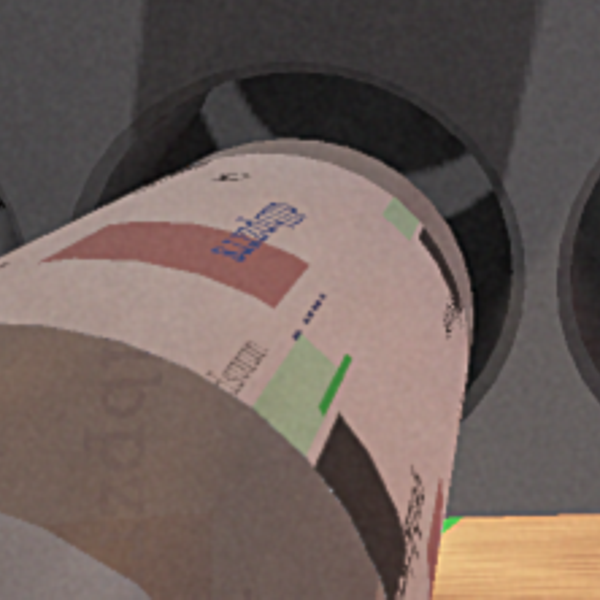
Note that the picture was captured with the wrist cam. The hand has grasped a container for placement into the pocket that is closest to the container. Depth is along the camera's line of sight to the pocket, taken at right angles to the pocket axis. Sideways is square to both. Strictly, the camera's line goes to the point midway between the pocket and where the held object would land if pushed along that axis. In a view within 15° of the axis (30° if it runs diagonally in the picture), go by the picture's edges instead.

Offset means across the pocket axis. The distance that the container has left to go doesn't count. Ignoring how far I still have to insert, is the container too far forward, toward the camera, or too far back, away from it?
It's too far back.
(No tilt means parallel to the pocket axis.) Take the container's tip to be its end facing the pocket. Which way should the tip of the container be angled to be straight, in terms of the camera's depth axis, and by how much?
Toward the camera, 11°
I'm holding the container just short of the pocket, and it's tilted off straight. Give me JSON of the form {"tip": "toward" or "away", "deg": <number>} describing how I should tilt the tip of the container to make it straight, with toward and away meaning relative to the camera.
{"tip": "toward", "deg": 11}
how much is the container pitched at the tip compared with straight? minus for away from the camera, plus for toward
-11°
